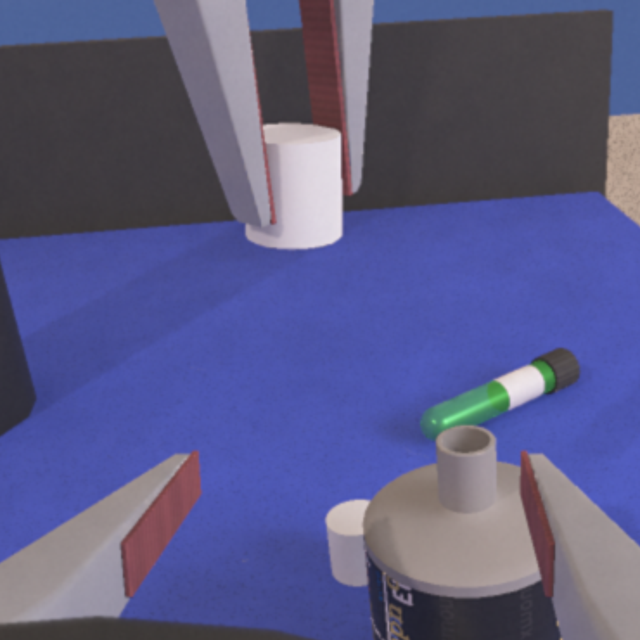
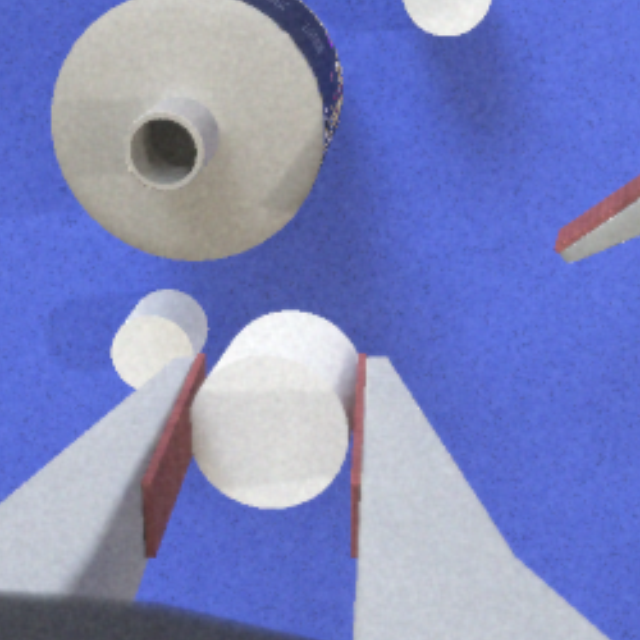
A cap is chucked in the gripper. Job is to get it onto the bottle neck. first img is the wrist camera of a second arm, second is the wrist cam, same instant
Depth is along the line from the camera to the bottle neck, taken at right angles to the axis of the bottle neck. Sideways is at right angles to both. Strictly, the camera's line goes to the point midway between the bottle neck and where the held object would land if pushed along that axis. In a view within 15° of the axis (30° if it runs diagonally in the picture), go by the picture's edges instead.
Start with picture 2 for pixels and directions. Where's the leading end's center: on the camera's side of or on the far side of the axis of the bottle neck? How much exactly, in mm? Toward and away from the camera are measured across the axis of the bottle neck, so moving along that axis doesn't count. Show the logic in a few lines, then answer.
Picture 2: leading end at (293, 379), bottle neck at (163, 151)
Picture 1: leading end at (294, 234), bottle neck at (465, 439)
Let g be the gap along the axis, d the offset away from picture 2's camera, and s the offset to the right in picture 2
s ≈ 34.9 mm
In picture 2 it looks 8.7 mm out along the axis: 0.28 g + 0.92 d - 0.27 s = 8.7
In picture 1 it looks 42.9 mm out along the axis: 0.86 g + 0.48 d - 0.18 s = 42.9
Solving: g = 55.6 mm, d = 2.8 mm
Answer: 2.8 mm to the far side
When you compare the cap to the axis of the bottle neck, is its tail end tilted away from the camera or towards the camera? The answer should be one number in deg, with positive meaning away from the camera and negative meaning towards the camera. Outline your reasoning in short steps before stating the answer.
If it were straight, the cap would be seen about 23° from end-on
It's seen about 20° from end-on
Its tail end leans 23 - 20 = 3° towards the camera, so its leading end points away from the camera
Answer: -3
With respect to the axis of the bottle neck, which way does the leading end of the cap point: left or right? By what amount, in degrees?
4° right
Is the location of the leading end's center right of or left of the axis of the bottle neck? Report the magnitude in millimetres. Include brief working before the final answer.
Leading end at (293, 379), bottle neck at (163, 151)
Gap along the axis ≈ 55.7 mm
Pushed straight on, it lands at (325, 263)
Its miss has a component of 196.8 px right
Scale that way ≈ 5.64 px/mm
Offset = 196.8 / 5.64 = 34.9 mm
Answer: 34.9 mm right
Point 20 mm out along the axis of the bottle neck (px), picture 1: (463, 365)
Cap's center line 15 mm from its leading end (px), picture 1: (291, 161)
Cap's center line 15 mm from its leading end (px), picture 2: (275, 417)
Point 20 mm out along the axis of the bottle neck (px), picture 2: (137, 175)
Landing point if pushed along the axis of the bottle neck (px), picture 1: (321, 465)
